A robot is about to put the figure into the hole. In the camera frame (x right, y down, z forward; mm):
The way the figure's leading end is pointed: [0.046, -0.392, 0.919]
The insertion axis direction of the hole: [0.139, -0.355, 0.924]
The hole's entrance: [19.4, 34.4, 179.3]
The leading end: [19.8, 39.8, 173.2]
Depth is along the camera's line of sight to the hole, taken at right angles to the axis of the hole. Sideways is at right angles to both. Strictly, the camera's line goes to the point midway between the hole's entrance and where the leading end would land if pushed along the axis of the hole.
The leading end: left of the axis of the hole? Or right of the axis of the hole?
right
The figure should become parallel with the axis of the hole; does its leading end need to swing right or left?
right
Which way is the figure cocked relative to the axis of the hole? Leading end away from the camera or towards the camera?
towards
